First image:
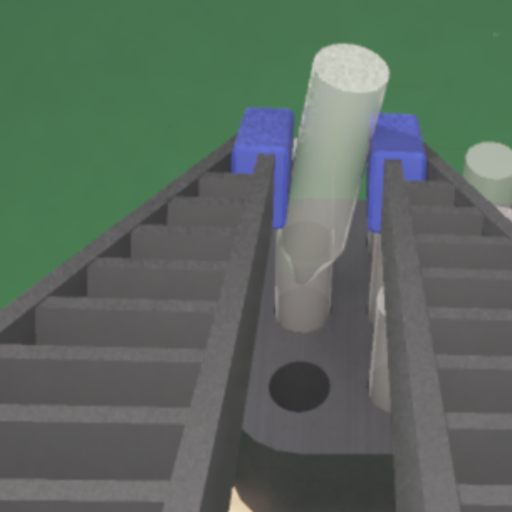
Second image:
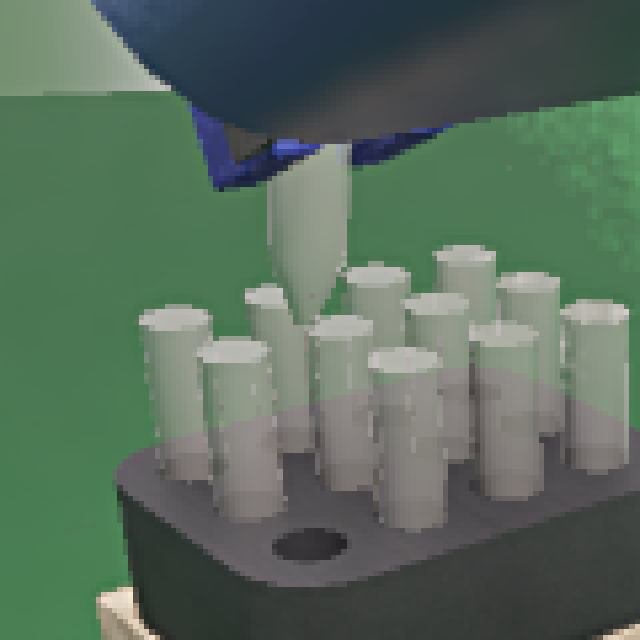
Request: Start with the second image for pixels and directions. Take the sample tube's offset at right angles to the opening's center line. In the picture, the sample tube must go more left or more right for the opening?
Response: More left

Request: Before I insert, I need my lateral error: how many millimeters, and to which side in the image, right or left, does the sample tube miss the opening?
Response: 1.7 mm, right

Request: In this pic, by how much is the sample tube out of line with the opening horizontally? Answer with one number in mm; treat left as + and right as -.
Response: -1.7 mm

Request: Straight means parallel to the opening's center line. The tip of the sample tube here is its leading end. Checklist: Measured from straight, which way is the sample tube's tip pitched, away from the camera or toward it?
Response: The tip is pitched 4° toward the camera.

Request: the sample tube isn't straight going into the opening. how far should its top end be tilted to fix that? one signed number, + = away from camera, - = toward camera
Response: -4°

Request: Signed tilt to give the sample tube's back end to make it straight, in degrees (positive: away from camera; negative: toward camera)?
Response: -4°

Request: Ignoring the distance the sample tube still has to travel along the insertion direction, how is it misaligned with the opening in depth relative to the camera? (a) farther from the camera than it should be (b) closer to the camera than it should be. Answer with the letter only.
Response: b

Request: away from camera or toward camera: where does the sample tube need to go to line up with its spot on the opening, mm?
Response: away from camera, 3.3 mm

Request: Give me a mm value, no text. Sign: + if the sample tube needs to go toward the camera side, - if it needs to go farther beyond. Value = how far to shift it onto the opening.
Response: -3.3

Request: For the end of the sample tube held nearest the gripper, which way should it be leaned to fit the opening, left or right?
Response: left

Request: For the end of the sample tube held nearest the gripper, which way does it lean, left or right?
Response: right
